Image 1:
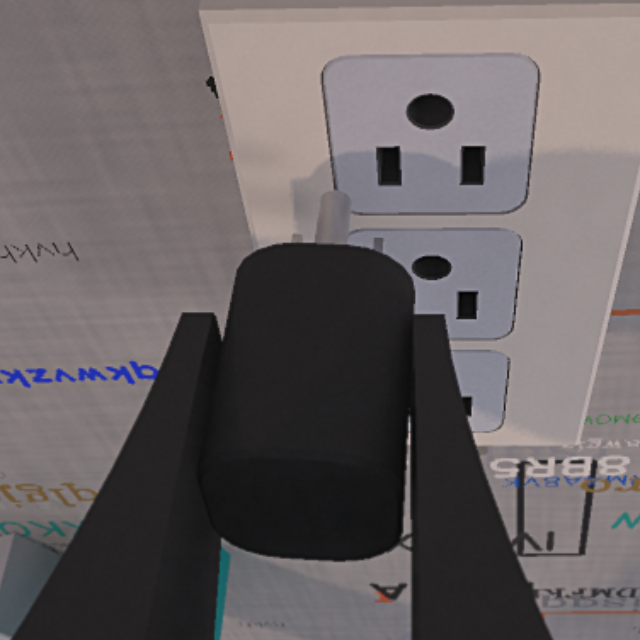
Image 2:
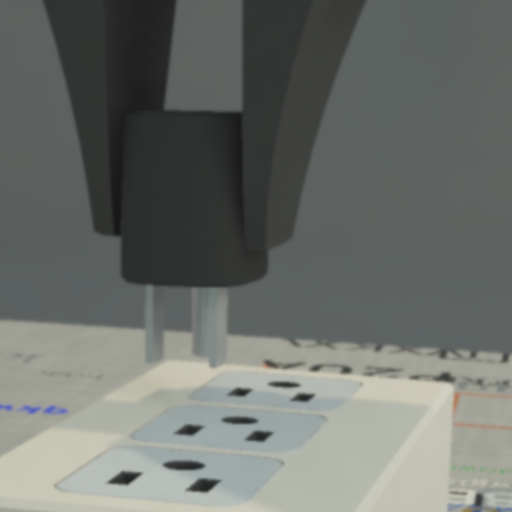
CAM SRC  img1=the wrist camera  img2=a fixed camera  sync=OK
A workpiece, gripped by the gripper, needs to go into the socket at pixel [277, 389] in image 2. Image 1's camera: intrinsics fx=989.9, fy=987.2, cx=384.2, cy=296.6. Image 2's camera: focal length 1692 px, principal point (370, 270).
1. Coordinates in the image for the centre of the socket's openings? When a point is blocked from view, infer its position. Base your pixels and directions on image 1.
(430, 141)
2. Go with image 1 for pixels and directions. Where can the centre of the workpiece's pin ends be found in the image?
(337, 225)
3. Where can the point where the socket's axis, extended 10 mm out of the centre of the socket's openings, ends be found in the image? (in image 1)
(430, 191)
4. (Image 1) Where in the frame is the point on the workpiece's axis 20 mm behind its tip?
(324, 330)
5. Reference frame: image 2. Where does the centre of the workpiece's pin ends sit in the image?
(194, 360)
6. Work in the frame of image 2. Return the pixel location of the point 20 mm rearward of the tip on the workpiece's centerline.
(195, 258)
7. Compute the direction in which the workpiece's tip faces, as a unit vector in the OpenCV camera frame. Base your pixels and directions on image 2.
[-0.02, 0.99, 0.10]
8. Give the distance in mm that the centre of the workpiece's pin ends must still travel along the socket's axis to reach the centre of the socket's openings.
6.8 mm
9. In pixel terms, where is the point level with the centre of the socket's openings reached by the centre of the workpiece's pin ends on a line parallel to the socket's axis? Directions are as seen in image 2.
(193, 394)
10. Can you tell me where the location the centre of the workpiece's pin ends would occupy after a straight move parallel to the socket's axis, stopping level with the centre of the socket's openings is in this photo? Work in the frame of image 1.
(340, 193)
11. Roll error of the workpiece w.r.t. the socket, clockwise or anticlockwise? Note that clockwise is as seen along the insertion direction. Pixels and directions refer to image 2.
Clockwise
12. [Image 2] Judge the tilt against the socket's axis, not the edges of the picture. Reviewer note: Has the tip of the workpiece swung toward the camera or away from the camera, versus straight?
The tip has swung 1.6° toward the camera.
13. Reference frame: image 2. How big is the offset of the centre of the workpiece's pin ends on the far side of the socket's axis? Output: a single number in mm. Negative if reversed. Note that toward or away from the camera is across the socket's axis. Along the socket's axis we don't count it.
-7.2
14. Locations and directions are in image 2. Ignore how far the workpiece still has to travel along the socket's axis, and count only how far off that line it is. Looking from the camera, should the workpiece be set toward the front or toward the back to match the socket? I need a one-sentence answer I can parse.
It should be set toward the back.
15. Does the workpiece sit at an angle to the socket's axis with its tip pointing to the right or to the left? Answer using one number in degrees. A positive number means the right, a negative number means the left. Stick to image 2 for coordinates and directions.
1.3
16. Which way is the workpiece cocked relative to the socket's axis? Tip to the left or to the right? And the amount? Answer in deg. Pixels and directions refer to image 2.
Right, 1.3°
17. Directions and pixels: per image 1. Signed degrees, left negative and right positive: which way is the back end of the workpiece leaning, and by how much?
-1.8°
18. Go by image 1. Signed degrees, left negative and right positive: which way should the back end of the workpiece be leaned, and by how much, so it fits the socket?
+1.8°
